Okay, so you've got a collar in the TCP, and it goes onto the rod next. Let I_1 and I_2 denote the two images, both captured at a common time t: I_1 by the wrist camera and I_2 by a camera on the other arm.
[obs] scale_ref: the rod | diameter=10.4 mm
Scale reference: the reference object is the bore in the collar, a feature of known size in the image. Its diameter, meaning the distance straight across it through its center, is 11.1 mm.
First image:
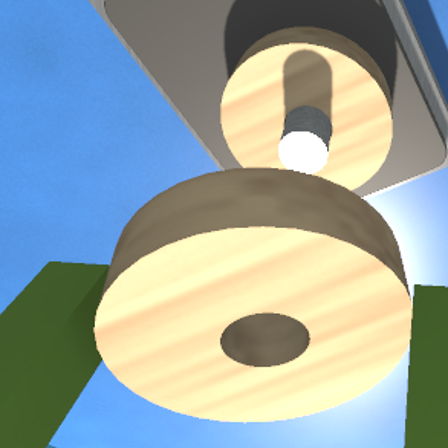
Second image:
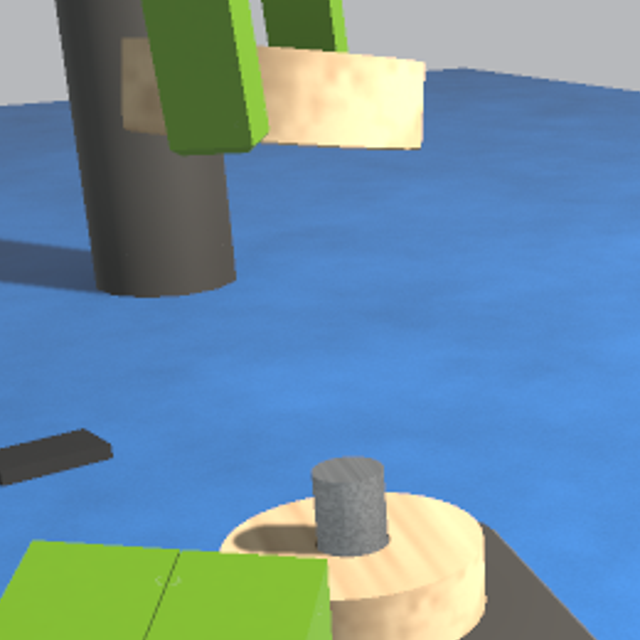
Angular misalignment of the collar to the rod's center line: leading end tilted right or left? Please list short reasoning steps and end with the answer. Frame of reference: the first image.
Leading end at [266, 278]
10 mm back along its center line: [266, 334]
If it were straight, that would be at [254, 330]
The difference has a component of 11.6 px right
At about 8.01 px/mm, that's 11.6 / 8.01 = 1.4 mm
Its tail end leans asin(1.4 / 10) = 8° that way, so its leading end points left
=> Left
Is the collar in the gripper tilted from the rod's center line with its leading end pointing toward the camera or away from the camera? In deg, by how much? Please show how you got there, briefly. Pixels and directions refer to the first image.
If it were straight, the collar would be seen about 43° from end-on
It's seen about 46° from end-on
Its tail end leans 46 - 43 = 3° away from the camera, so its leading end points toward the camera
=> Toward, 3 degrees
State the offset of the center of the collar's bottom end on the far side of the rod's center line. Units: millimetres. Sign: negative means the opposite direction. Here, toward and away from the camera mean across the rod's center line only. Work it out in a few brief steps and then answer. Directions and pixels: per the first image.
The first image: leading end at [266, 278], rod at [303, 153]
The second image: leading end at [275, 139], rod at [347, 469]
Let g be the gap along the axis, d the offset away from the first image's camera, and s the offset to the right in the first image
s ≈ -1.5 mm
In the first image it looks 18.4 mm out along the axis: 0.5 g + 0.86 d + 0.01 s = 18.4
In the second image it looks 44.5 mm out along the axis: 0.93 g - 0.17 d + 0.32 s = 44.5
Solving: g = 47.3 mm, d = -6.1 mm
=> -6.1
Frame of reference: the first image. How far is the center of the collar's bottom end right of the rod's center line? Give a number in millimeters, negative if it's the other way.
-1.5
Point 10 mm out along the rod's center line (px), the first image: [297, 178]
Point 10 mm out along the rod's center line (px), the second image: [342, 404]
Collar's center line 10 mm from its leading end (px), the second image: [276, 60]
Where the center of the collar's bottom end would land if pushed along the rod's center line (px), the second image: [304, 468]
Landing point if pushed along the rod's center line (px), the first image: [301, 126]
